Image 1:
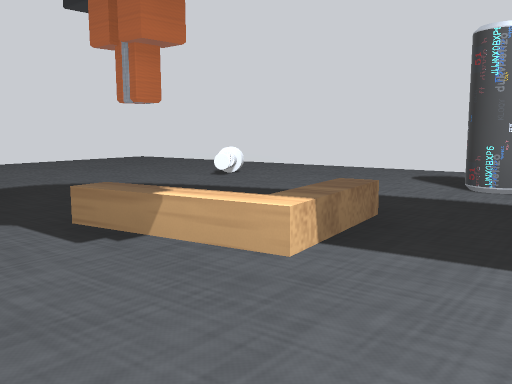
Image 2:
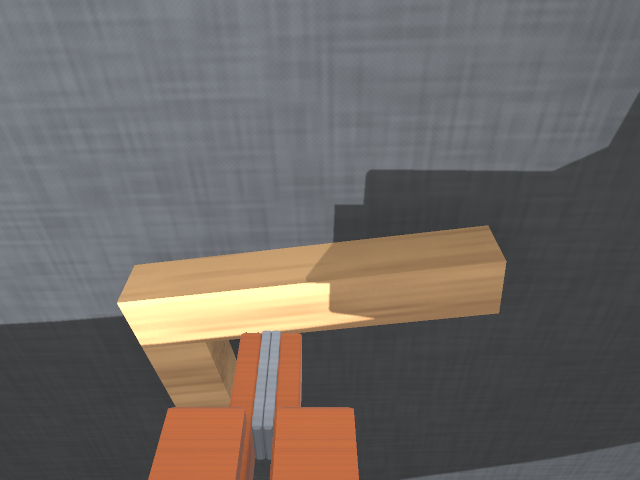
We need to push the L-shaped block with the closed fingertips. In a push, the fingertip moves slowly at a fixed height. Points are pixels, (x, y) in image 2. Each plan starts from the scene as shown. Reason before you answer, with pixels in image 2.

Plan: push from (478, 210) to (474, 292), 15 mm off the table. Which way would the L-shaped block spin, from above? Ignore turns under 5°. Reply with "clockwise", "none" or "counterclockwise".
Center of mass: (266, 332)
Looking along the push, its line passes 85 mm left of the center of mass.
Pushing on the left turns it clockwise.
Answer: clockwise

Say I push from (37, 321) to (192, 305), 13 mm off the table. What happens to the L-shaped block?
Center of mass: (266, 332)
Looking along the push, its line passes 23 mm left of the center of mass.
Pushing on the left turns it clockwise.
Answer: It slides, and turns clockwise by about 15° (seen from above).

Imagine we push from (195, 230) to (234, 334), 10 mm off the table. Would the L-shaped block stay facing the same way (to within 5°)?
Center of mass: (266, 332)
Looking along the push, its line passes 14 mm right of the center of mass.
Pushing on the right turns it counterclockwise.
Answer: No
